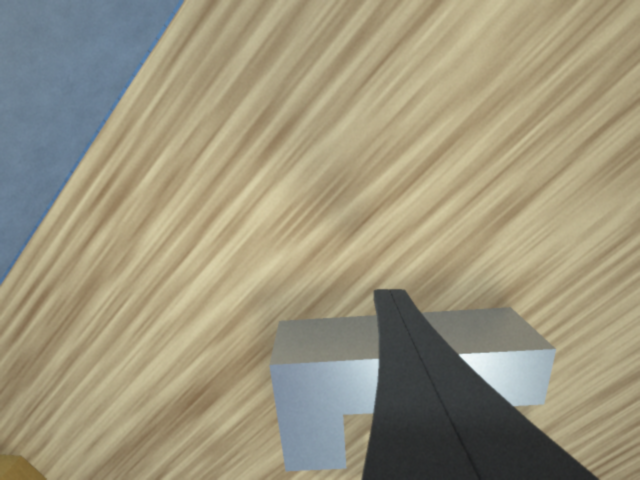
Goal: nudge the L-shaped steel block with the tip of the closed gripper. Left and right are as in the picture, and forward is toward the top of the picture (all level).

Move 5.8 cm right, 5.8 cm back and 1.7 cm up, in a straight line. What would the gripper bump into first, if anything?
Nothing
